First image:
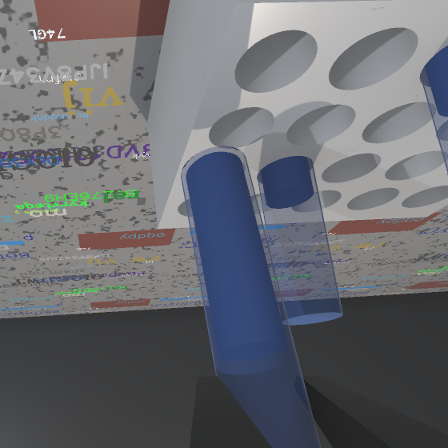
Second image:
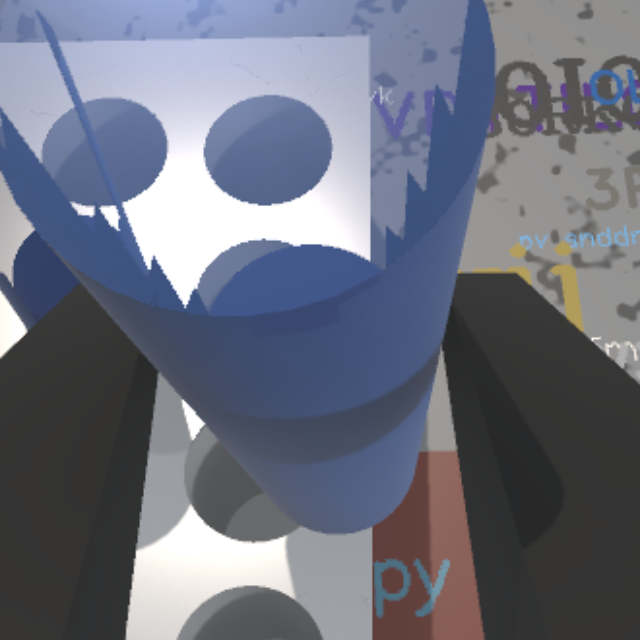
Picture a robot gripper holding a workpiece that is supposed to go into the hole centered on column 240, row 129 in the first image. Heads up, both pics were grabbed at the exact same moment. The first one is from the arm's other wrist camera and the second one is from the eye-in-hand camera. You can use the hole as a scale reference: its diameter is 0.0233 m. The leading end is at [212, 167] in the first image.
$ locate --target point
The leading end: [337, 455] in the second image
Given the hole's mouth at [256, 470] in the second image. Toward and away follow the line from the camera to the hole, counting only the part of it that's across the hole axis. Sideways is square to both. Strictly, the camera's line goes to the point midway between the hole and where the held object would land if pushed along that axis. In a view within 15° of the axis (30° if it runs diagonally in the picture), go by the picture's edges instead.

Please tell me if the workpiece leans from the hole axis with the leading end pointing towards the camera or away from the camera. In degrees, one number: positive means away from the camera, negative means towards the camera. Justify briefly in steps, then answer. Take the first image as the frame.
If it were straight, the workpiece would be seen about 60° from end-on
It's seen about 52° from end-on
Its rear end leans 60 - 52 = 8° towards the camera, so its leading end points away from the camera
Final answer: 8

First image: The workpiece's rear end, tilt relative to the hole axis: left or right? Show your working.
Leading end at [212, 167]
50 mm back along its center line: [240, 296]
If it were straight, that would be at [231, 305]
The difference has a component of 11.1 px right
At about 3.31 px/mm, that's 11.1 / 3.31 = 3.4 mm
Its rear end leans asin(3.4 / 50) = 4° that way, so its leading end points left
Final answer: right

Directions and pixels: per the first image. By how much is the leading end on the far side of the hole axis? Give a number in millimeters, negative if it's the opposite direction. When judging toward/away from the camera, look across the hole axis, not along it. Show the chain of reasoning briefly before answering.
The first image: leading end at [212, 167], hole at [240, 129]
The second image: leading end at [337, 455], hole at [256, 470]
Let g be the gap along the axis, d the offset away from the first image's camera, and s the offset to the right in the first image
s ≈ -11.4 mm
In the first image it looks 9.8 mm out along the axis: 0.83 g + 0.56 d + 0.02 s = 9.8
In the second image it looks -1.6 mm out along the axis: 0.29 g + 0.95 d - 0.05 s = -1.6
Solving: g = 17.2 mm, d = -7.5 mm
Final answer: -7.5

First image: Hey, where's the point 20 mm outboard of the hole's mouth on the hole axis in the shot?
[248, 177]

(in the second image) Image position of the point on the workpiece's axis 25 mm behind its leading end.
[329, 426]

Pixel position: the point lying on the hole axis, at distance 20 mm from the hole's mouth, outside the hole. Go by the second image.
[243, 431]

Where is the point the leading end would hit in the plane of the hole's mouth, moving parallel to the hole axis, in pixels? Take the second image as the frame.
[340, 487]

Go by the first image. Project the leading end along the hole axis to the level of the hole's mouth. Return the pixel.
[207, 125]
